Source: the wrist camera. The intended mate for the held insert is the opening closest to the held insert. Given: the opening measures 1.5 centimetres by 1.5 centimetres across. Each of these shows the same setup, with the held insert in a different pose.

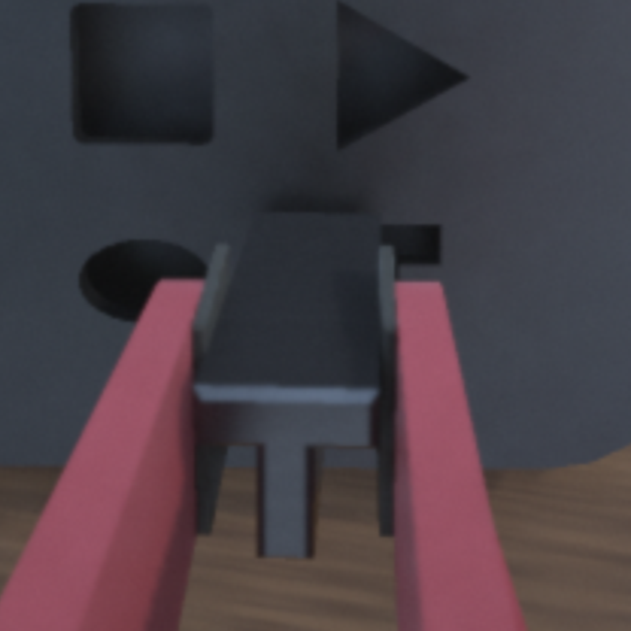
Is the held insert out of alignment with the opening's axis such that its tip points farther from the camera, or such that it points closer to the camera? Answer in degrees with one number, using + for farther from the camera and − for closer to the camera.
-1
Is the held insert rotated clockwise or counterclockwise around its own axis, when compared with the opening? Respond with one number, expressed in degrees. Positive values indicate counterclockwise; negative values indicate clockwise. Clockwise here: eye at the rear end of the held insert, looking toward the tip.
0
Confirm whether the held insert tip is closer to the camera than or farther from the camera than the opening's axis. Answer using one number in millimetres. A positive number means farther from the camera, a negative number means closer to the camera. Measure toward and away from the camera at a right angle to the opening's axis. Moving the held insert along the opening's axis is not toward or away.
-2
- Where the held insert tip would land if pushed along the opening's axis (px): x=318, y=265

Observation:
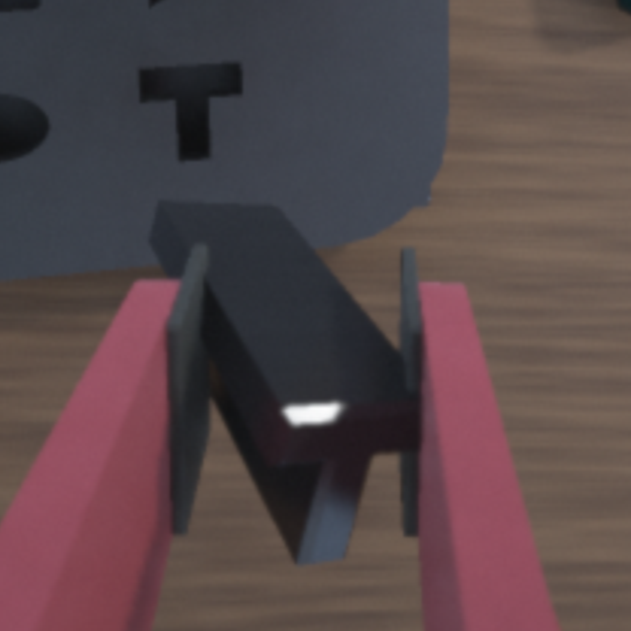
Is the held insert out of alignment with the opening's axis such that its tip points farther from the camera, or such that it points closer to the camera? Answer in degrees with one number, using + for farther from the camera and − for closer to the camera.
-2
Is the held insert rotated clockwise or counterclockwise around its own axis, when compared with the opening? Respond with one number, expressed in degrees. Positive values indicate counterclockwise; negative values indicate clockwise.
-16
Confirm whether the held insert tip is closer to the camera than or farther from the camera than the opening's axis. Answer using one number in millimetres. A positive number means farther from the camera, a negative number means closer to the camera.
6
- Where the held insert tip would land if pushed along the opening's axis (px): x=197, y=151

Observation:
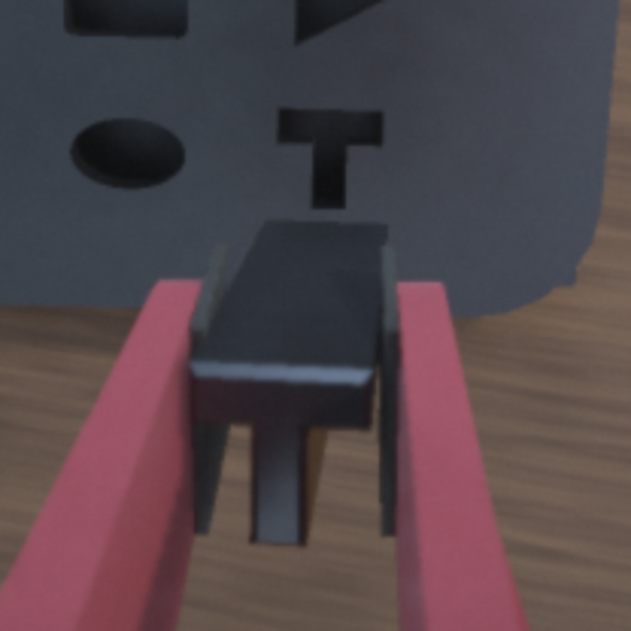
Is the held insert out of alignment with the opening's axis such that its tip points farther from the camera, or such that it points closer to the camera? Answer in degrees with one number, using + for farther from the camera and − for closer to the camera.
9
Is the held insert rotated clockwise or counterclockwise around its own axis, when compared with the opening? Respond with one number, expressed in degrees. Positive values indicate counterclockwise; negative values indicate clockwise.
1
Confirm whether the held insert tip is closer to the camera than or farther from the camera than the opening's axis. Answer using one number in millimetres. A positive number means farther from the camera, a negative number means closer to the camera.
6
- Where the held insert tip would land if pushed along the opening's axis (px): x=332, y=199

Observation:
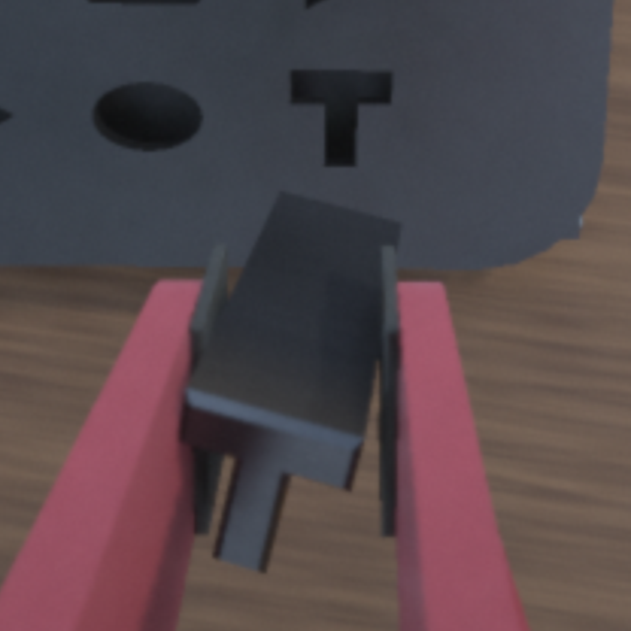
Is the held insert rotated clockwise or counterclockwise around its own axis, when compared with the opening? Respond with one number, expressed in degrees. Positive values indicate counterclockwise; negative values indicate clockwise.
-12
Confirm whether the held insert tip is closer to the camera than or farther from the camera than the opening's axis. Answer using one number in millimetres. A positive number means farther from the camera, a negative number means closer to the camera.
7
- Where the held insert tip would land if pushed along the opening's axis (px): x=334, y=164

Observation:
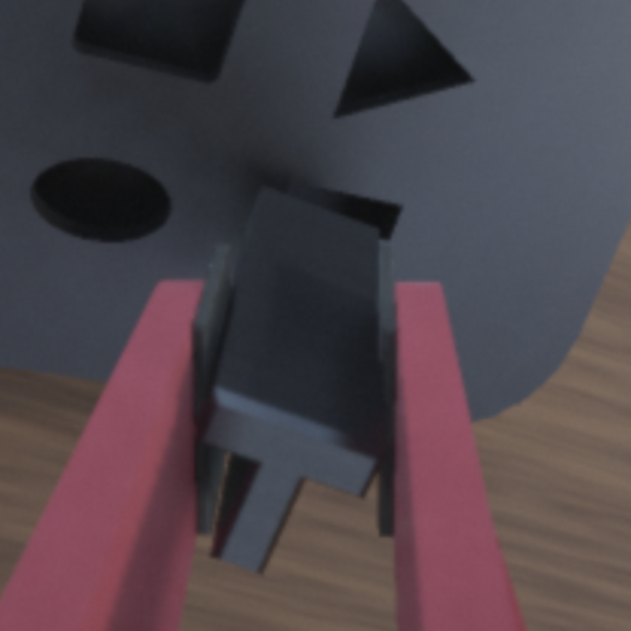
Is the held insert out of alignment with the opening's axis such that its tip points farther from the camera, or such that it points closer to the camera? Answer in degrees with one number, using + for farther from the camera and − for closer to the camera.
8
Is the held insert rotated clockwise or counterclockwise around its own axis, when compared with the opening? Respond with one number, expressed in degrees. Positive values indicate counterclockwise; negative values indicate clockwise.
-3
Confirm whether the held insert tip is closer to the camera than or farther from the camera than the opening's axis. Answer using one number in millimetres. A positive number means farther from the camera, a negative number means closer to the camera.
-2
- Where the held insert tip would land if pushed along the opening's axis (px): x=293, y=239

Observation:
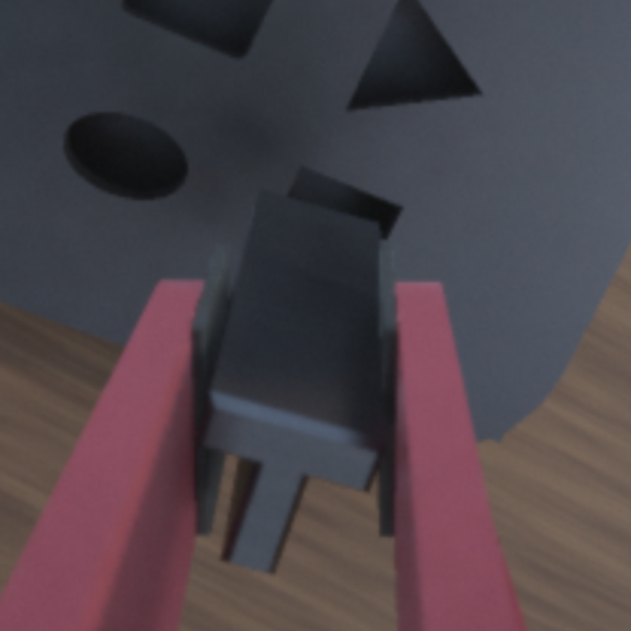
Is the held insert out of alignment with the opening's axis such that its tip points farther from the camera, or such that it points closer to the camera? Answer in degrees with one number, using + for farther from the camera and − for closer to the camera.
-1
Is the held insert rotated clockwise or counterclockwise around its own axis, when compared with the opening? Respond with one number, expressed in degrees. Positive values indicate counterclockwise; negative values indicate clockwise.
8
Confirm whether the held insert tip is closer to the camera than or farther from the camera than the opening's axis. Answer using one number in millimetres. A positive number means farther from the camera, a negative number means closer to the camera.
-3
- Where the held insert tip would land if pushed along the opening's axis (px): x=296, y=219

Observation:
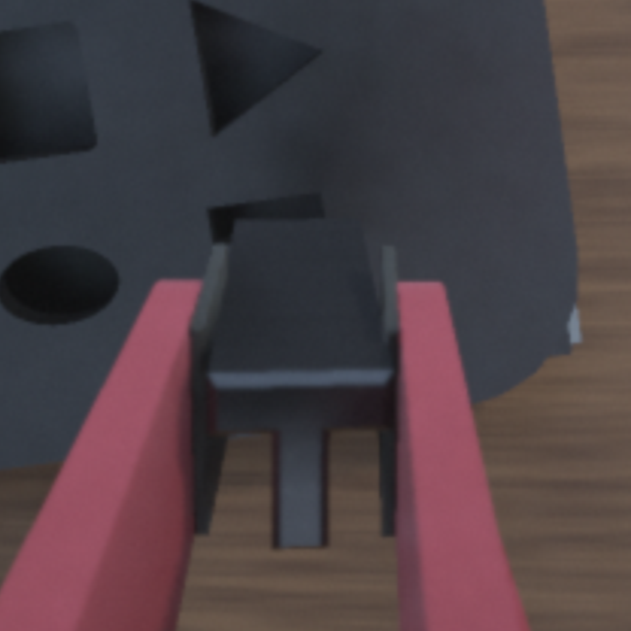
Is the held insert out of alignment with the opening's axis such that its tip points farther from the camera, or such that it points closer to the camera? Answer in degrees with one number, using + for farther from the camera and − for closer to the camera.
3
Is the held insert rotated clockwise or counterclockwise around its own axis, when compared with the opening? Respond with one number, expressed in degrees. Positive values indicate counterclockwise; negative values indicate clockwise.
-9
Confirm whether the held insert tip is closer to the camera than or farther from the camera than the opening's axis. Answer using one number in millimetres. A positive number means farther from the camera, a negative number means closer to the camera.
-2
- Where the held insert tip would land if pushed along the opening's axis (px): x=303, y=248

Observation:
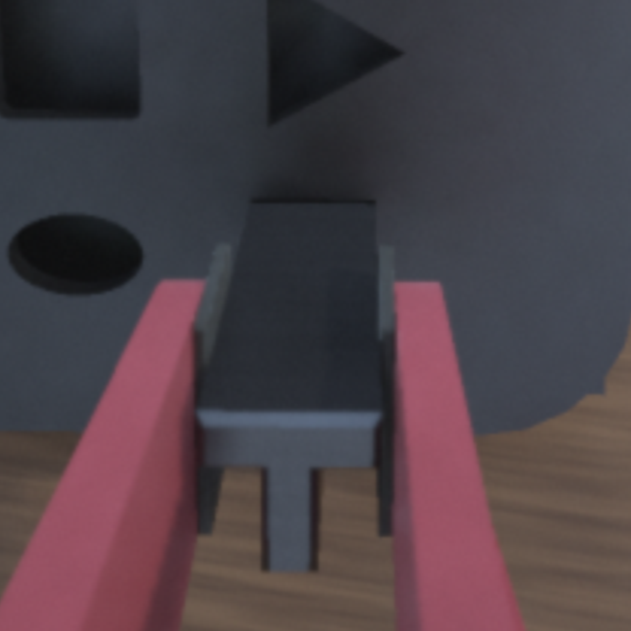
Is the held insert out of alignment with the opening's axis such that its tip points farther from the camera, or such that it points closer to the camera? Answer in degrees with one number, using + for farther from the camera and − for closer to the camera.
0
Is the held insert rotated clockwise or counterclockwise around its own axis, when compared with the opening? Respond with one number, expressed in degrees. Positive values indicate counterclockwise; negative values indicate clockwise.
0
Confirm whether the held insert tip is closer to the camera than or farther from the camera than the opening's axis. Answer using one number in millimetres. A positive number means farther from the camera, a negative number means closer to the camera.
0
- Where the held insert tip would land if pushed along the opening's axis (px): x=312, y=257
